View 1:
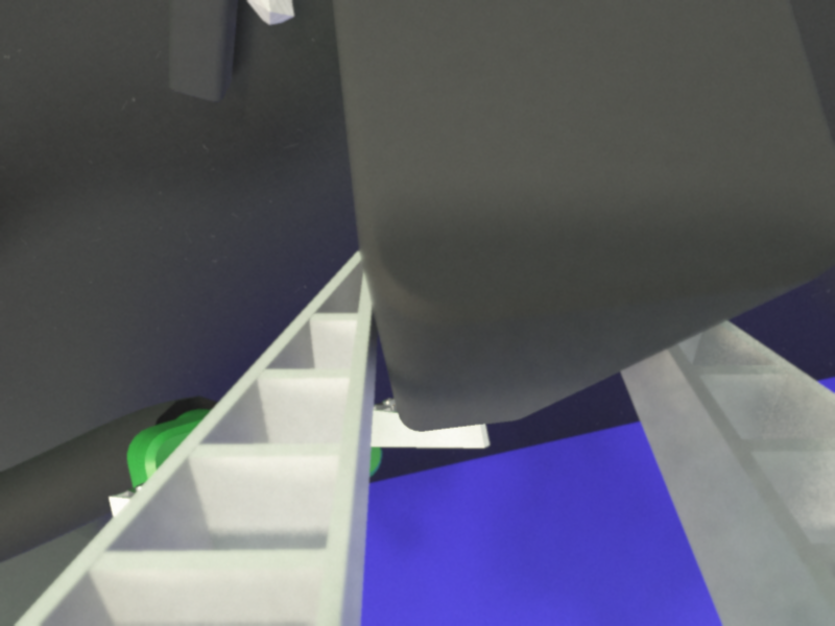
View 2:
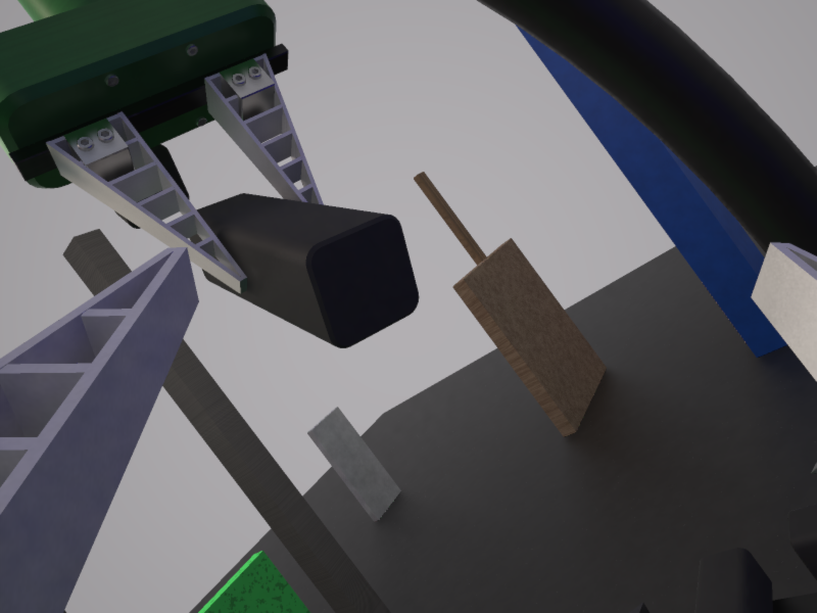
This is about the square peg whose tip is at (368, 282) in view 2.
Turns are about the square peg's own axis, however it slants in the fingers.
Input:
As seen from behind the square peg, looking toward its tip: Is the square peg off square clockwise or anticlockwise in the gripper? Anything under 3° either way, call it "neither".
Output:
Anticlockwise
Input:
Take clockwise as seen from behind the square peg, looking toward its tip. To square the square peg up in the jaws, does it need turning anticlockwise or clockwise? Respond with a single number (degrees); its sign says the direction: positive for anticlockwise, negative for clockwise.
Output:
-6
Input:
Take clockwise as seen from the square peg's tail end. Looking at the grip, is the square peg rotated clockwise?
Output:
No
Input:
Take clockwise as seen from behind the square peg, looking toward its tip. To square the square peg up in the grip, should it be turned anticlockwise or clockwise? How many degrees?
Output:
Clockwise, 6°
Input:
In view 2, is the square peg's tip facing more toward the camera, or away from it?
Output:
Toward
